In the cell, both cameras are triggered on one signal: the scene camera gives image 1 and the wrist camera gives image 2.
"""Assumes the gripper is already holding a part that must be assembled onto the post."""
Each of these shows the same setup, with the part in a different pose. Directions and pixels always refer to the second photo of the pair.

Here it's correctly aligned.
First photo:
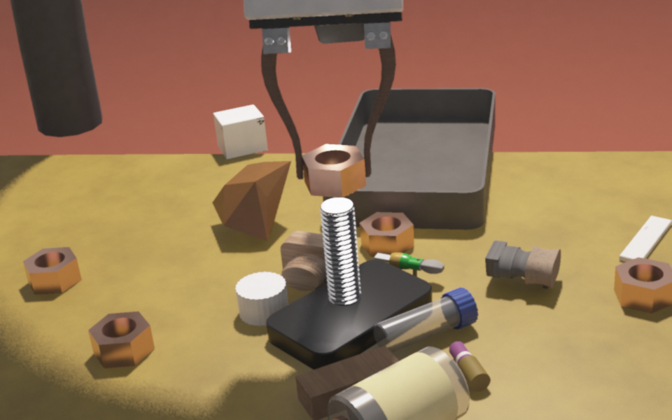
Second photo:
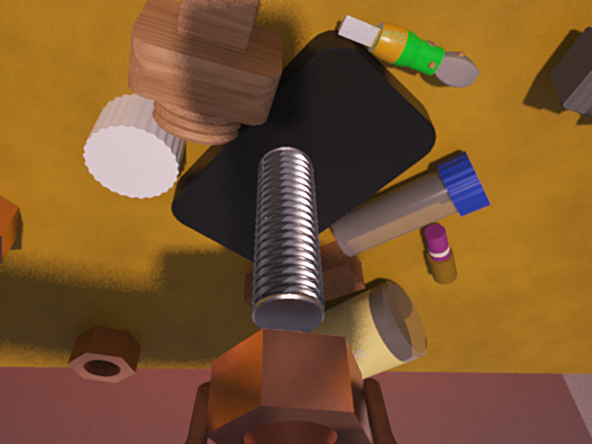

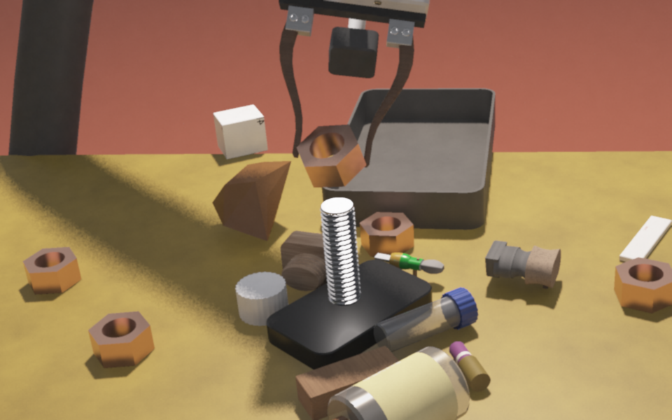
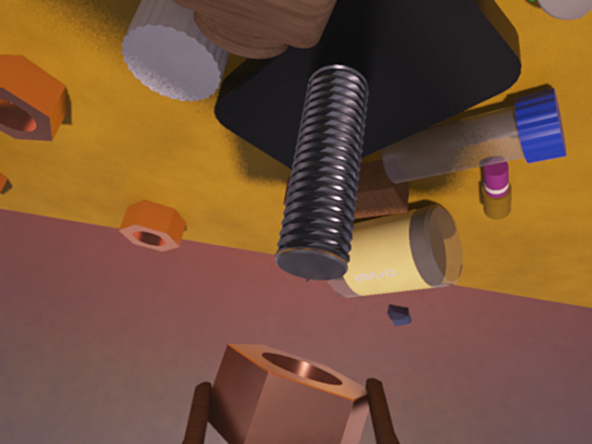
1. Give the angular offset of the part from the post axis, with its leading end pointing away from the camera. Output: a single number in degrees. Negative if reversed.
-19
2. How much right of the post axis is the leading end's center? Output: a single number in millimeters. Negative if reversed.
1.7

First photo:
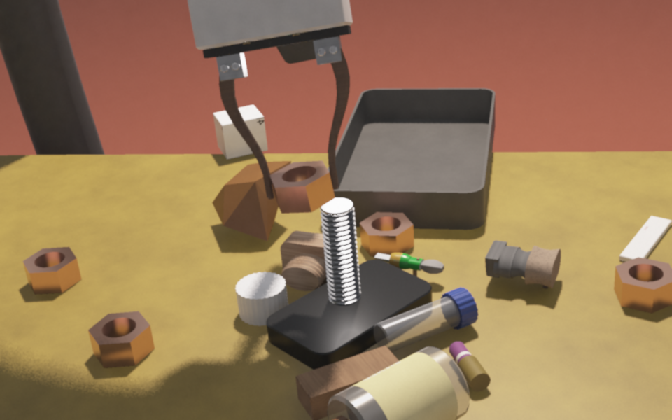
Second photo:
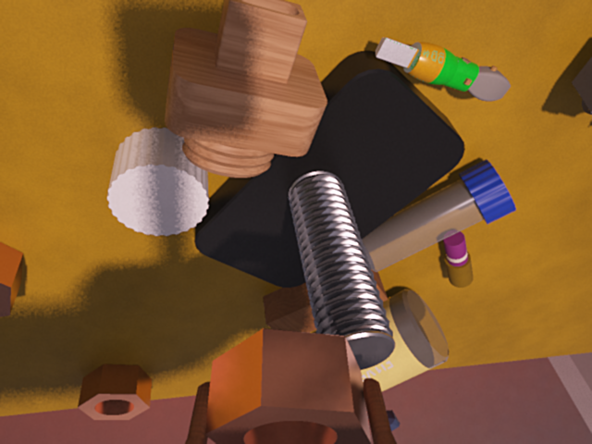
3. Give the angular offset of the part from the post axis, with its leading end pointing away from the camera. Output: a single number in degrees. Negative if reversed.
1
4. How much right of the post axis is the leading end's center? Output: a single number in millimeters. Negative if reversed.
-21.4
